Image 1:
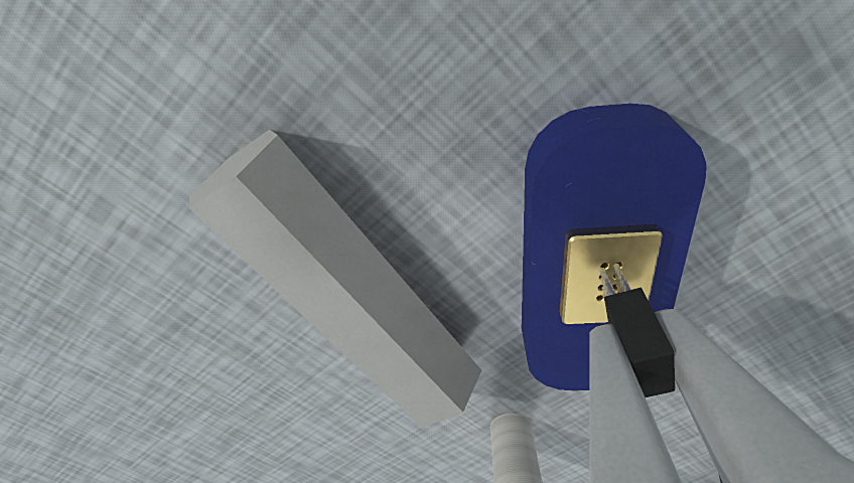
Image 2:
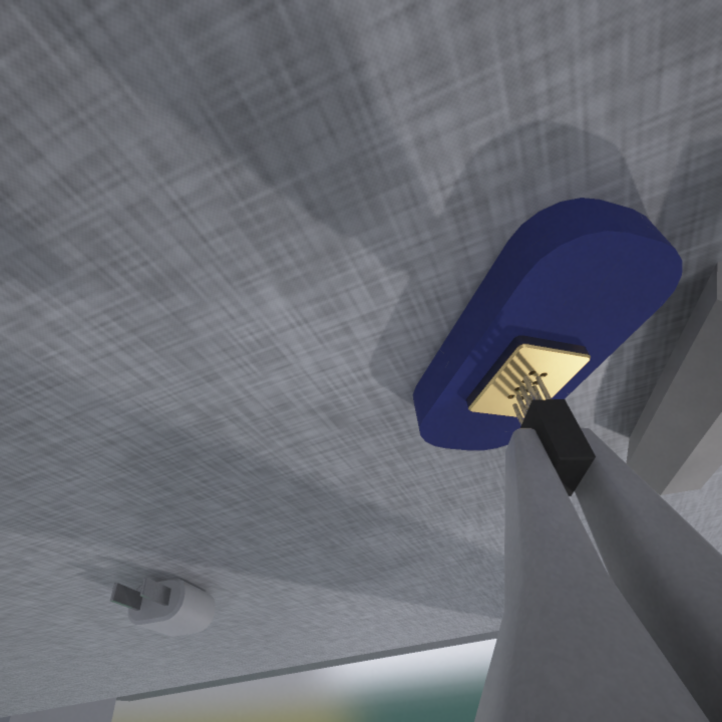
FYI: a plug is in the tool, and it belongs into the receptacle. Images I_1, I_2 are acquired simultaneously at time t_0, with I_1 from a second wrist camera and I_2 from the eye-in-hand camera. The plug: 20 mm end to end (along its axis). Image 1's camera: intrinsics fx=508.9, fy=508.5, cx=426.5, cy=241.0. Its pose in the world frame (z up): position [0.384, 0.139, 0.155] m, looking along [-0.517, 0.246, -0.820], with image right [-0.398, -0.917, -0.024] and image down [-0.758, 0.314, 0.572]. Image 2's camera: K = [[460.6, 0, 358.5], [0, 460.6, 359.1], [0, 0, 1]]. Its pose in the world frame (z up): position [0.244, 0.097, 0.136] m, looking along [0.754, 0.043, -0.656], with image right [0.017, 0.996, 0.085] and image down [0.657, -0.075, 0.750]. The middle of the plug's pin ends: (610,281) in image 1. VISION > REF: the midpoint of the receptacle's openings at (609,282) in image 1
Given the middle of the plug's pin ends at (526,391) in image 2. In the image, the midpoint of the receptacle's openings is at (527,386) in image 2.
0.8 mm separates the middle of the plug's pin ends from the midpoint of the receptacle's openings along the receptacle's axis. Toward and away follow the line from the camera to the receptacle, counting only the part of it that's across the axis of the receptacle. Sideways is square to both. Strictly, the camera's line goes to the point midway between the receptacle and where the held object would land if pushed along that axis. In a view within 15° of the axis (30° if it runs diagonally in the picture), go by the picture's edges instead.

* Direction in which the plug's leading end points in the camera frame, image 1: [-0.05, -0.66, 0.75]

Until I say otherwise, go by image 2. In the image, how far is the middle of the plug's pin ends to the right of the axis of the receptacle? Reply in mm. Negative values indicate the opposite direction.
-0.6

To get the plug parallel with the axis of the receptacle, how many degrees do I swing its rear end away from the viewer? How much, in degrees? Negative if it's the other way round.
8

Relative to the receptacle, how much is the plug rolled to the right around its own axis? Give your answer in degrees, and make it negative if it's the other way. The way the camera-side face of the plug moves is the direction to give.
-14

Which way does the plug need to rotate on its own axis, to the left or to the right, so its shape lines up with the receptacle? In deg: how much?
Right, 14°
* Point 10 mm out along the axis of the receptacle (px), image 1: (625,320)
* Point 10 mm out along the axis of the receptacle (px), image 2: (544,428)
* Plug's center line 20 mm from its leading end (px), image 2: (565,477)
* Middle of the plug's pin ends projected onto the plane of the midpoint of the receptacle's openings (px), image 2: (524,388)

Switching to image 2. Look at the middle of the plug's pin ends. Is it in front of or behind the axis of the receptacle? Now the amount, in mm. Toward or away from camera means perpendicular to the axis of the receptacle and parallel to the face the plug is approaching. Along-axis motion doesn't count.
Behind, 0.6 mm

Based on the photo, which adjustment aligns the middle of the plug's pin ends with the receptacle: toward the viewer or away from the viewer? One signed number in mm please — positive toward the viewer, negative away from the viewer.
0.6
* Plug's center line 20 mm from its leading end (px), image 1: (653,375)
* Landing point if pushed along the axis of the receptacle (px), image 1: (609,278)
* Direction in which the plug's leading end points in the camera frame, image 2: [-0.05, -0.66, 0.75]

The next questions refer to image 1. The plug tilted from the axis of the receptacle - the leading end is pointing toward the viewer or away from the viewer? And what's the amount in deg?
Toward, 8°

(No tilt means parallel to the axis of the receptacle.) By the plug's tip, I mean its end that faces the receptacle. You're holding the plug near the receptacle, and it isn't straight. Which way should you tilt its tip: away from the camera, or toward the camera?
away
